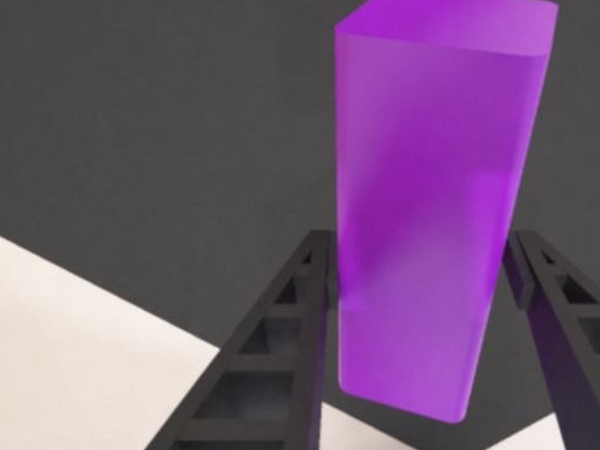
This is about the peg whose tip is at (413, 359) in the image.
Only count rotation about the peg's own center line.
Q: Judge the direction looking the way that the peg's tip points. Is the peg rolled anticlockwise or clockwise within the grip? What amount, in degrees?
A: Clockwise, 18°
